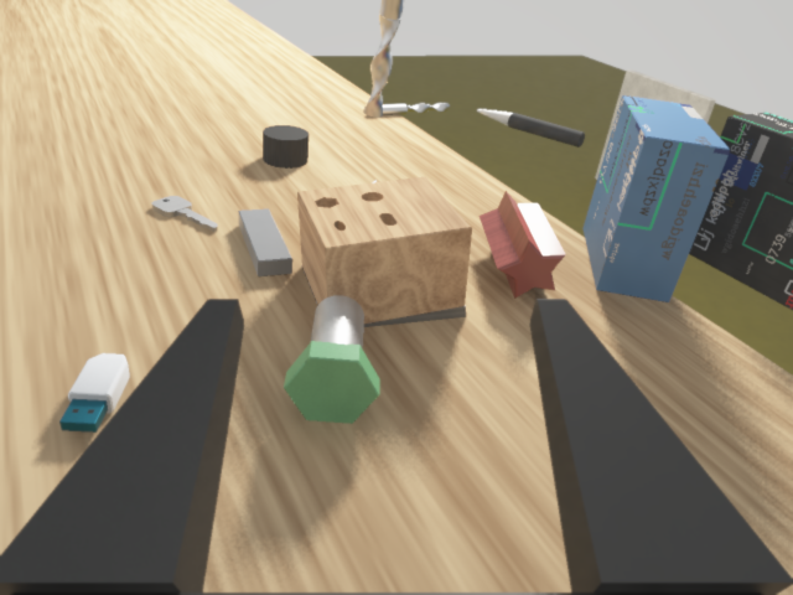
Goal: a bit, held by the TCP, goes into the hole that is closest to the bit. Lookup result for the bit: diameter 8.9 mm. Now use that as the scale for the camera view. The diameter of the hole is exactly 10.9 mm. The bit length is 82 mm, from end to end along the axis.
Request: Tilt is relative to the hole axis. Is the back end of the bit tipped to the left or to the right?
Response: right

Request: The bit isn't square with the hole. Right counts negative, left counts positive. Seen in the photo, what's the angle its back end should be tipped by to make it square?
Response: 9°

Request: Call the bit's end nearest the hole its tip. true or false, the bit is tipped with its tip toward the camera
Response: false

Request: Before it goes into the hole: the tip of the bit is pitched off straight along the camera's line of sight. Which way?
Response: Away from the lens
